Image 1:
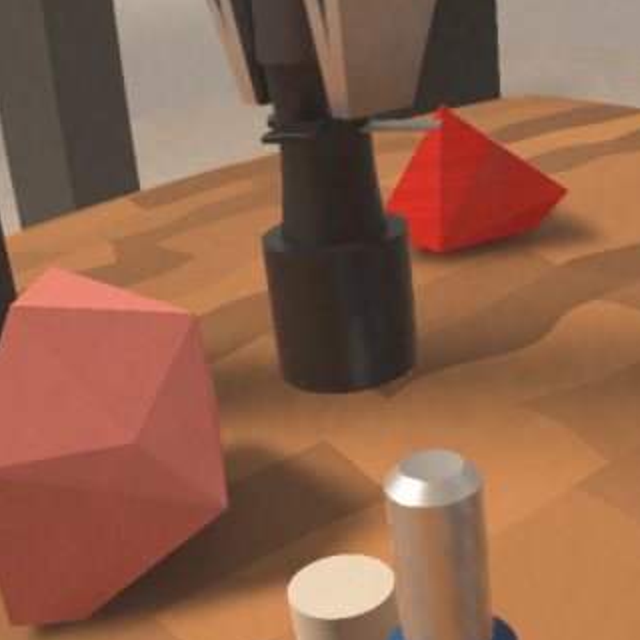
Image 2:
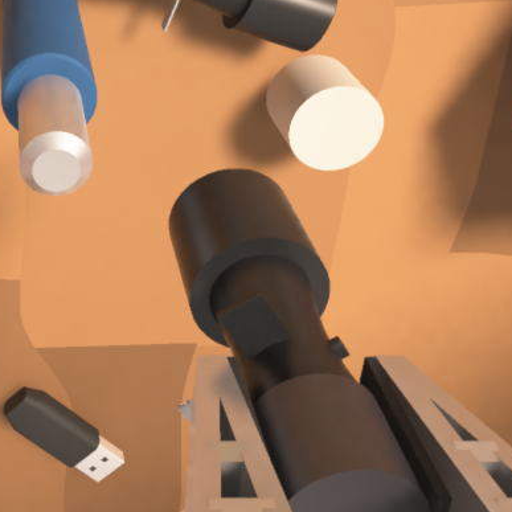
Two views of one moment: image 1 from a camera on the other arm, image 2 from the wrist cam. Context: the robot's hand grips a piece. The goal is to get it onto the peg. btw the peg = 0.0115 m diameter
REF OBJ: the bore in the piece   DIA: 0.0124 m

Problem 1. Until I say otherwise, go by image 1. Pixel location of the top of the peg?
[431, 465]

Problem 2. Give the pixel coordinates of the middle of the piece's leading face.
[349, 363]

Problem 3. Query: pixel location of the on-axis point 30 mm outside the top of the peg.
[409, 210]

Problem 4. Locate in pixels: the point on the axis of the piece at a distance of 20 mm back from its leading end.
[333, 223]

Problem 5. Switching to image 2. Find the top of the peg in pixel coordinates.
[56, 170]

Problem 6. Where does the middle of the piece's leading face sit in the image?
[229, 220]

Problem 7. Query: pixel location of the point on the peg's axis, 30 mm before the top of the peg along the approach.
[68, 290]

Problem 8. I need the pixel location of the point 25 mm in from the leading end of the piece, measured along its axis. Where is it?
[271, 324]

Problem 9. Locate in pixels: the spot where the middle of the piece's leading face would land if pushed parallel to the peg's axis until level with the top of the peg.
[225, 213]

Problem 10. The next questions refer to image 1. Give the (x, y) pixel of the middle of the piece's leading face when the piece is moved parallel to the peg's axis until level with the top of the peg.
[351, 378]

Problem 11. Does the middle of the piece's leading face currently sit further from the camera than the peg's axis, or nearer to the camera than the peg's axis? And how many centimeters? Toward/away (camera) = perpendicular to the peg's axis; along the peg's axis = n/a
2.67 cm further

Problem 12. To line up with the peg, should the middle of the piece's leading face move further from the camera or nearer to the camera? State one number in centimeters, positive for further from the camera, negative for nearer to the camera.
-2.67

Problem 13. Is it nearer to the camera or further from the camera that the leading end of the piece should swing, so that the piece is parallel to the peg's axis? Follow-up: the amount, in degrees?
1° nearer

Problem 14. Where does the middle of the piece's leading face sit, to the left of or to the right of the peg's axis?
Left

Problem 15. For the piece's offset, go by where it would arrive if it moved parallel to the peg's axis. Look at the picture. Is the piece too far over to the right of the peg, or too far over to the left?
left

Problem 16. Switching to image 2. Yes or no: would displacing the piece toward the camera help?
Yes

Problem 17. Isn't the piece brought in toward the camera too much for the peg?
No
